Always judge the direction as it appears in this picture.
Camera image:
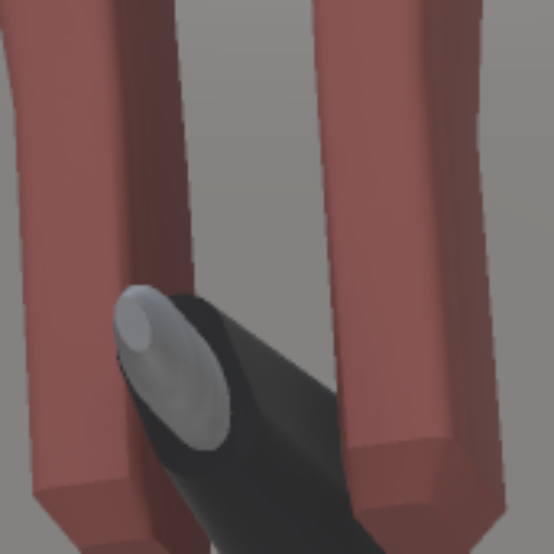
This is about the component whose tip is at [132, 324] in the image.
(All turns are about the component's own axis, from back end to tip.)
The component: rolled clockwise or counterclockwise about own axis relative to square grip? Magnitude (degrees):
18.2 degrees counterclockwise
